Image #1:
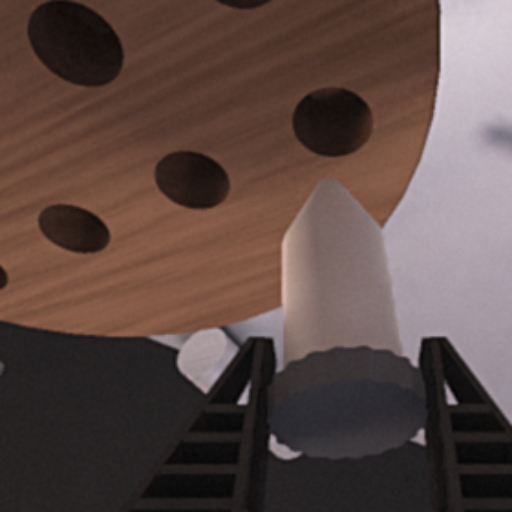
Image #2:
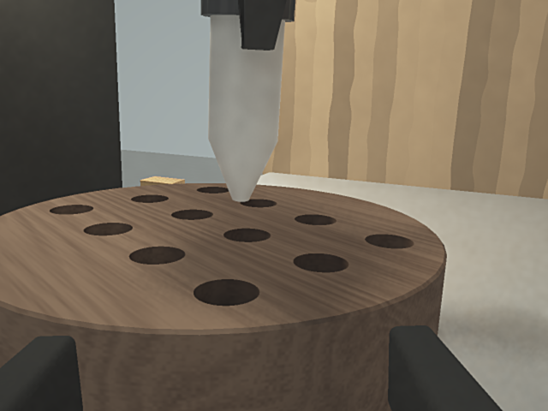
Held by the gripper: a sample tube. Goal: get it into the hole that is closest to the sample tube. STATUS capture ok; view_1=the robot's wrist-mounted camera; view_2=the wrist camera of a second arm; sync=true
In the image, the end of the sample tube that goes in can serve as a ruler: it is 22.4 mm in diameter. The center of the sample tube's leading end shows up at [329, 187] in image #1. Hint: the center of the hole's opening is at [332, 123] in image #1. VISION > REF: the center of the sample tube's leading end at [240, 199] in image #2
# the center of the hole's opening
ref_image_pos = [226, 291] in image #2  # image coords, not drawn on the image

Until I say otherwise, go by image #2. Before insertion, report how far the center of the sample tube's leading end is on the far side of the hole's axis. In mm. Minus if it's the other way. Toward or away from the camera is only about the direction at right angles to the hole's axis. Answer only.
1.3
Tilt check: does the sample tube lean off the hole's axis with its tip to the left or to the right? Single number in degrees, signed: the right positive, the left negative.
-1
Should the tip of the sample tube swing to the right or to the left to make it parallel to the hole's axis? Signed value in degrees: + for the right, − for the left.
1
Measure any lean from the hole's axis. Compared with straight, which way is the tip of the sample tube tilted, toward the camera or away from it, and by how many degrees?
Away from the camera, 4°
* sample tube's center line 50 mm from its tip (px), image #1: [343, 360]
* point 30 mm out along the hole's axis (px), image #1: [330, 194]
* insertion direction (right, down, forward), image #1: [0.00, -0.77, 0.64]
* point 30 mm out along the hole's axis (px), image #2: [227, 207]
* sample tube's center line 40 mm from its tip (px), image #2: [245, 75]
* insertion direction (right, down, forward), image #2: [-0.03, 0.97, 0.23]
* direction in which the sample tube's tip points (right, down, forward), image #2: [-0.06, 0.95, 0.30]
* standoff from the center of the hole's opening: 32.6 mm
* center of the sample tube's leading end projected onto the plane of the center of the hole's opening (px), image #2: [239, 290]
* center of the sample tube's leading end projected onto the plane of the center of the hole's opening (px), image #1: [331, 109]
